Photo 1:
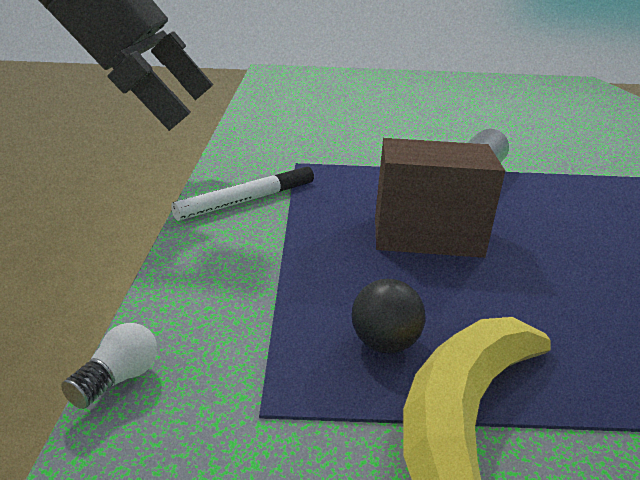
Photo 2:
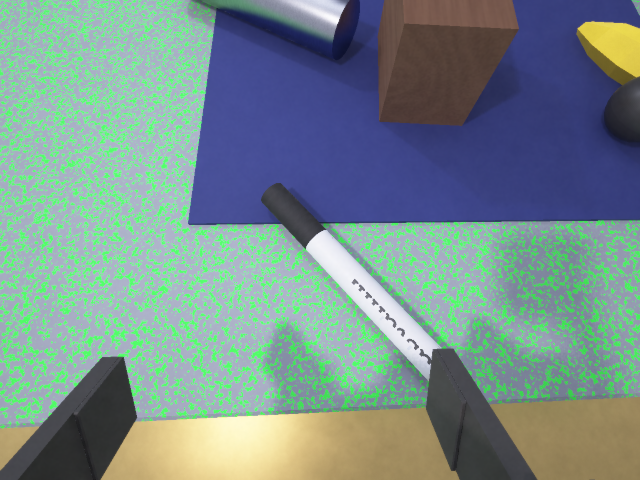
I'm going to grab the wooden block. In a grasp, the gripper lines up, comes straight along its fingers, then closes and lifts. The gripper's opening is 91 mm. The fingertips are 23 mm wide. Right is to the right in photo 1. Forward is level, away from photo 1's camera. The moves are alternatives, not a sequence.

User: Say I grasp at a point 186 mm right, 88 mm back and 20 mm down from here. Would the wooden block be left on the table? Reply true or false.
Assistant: false

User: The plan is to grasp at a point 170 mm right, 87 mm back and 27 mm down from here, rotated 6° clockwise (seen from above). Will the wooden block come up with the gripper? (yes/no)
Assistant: yes

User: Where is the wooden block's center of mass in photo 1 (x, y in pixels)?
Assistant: (433, 196)

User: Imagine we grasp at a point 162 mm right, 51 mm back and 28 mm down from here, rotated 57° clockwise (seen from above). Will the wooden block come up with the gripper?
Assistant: No.

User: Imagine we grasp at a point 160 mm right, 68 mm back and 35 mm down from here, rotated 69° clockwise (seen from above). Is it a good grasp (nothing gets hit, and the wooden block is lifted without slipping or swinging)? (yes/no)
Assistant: no

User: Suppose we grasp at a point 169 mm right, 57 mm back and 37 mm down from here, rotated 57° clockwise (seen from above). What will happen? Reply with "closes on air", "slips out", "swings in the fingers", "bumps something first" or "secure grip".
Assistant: slips out

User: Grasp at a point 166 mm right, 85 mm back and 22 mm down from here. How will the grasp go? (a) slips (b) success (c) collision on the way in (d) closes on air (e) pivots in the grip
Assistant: b

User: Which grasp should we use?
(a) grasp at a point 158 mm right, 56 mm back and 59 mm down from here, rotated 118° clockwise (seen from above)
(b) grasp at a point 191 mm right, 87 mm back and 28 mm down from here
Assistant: (b)

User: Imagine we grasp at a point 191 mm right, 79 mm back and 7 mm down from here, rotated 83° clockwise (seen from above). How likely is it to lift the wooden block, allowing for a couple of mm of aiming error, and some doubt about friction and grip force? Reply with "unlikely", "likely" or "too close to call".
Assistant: unlikely

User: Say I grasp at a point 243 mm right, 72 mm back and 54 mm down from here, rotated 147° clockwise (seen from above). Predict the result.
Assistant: A finger hits the solid steel rod on the way in.

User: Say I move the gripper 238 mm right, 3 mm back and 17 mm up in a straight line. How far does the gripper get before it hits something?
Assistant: All the way

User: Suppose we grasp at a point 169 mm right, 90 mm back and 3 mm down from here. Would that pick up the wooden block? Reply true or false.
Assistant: true

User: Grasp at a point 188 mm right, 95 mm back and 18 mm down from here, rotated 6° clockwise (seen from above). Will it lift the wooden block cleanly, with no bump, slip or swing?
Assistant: Yes

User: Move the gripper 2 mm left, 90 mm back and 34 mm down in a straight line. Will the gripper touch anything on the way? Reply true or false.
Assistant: false
